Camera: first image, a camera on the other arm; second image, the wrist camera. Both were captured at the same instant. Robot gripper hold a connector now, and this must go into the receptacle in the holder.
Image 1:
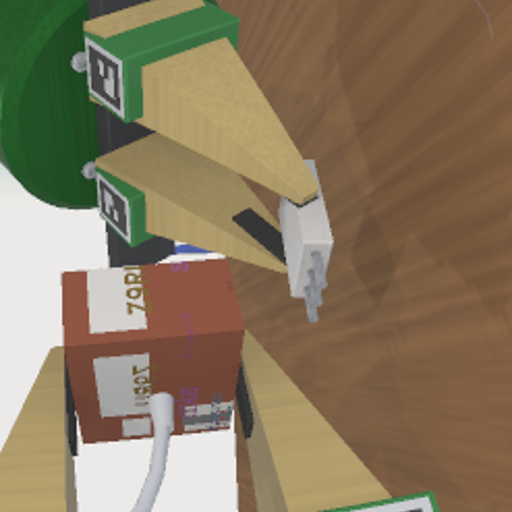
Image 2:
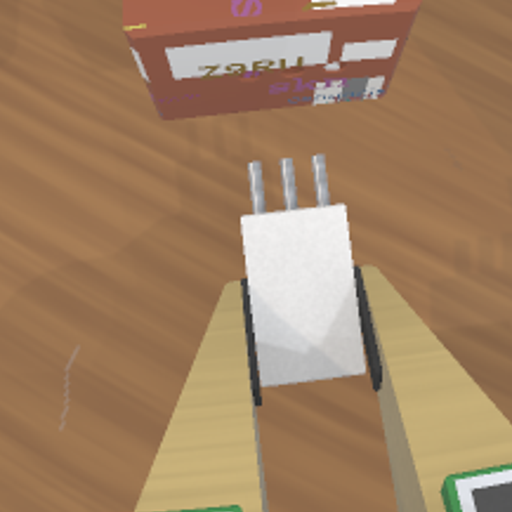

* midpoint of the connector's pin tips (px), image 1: (317, 303)
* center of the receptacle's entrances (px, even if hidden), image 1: (150, 327)
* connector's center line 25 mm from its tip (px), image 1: (301, 215)
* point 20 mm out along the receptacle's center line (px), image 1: (140, 250)
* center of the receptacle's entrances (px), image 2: (292, 72)
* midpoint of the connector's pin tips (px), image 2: (285, 159)
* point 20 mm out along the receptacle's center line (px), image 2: (314, 237)
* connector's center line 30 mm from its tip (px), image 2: (308, 348)
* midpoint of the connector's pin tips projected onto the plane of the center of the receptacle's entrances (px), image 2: (284, 150)
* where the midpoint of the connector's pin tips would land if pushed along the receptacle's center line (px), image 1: (319, 308)
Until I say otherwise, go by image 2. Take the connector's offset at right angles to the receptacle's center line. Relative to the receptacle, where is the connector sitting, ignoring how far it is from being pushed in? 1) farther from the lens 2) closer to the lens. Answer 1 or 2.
1
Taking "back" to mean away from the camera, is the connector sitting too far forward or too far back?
too far back
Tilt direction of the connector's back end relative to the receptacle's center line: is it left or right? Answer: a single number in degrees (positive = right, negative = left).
-0.3
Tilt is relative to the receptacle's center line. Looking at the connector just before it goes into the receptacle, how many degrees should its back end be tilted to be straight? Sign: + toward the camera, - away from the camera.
+7.4°
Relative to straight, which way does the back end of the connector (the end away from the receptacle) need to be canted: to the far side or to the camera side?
Camera side
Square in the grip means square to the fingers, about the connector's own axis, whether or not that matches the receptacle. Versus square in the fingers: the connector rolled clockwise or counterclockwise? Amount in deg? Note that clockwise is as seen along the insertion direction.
0.0°
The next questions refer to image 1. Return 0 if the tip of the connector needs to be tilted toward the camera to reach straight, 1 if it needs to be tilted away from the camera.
1
